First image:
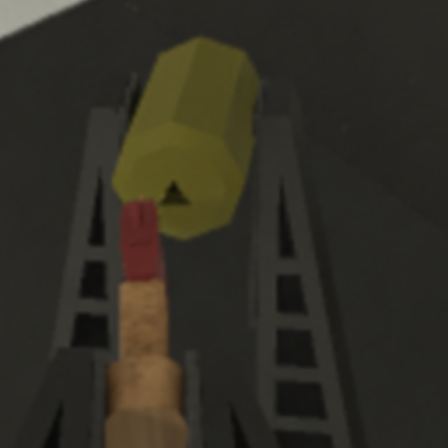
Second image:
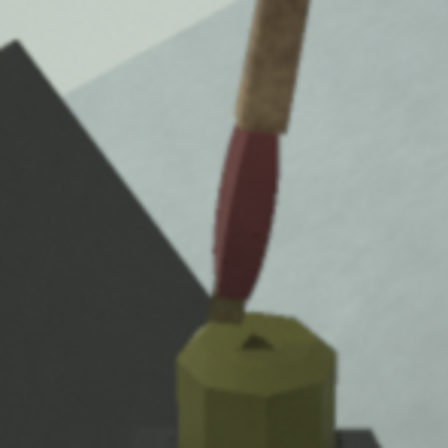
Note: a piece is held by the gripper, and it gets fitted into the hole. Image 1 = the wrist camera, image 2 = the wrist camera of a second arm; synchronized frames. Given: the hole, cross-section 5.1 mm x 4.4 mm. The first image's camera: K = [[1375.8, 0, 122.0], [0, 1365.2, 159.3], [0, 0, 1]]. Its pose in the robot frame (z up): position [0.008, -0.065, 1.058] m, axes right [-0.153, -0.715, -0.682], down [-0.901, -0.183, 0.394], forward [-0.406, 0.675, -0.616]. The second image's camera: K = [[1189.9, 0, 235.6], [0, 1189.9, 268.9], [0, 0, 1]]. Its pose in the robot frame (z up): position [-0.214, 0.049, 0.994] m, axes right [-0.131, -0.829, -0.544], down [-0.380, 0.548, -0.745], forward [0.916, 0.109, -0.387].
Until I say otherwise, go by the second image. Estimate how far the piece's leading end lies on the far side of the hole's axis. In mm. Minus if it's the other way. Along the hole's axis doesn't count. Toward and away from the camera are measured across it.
-0.3
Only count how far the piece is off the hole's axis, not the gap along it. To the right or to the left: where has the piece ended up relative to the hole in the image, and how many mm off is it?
To the left, 4.1 mm
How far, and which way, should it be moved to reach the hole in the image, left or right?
4.1 mm right
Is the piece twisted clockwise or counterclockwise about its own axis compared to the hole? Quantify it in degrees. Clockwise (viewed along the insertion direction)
Can't tell exactly from this view: probably between 17° clockwise and 15° counterclockwise. A closer look or another angle would help.
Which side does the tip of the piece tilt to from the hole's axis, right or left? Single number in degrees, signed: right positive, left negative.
-10
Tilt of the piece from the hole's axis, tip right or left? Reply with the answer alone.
Left
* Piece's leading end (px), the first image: (143, 209)
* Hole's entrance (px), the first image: (174, 197)
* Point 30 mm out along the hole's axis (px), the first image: (140, 308)
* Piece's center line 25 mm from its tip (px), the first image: (144, 301)
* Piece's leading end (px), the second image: (223, 319)
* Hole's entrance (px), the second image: (256, 343)
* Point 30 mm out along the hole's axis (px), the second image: (257, 111)
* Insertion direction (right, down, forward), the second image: [0.00, 0.91, 0.42]
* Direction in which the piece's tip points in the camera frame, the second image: [-0.17, 0.90, 0.40]
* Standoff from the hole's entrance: 3.5 mm
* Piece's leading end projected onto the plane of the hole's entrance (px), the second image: (223, 344)
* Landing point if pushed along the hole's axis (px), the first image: (147, 197)
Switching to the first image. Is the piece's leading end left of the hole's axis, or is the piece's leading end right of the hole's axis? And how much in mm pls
3.9 mm left
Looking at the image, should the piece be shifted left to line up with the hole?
No
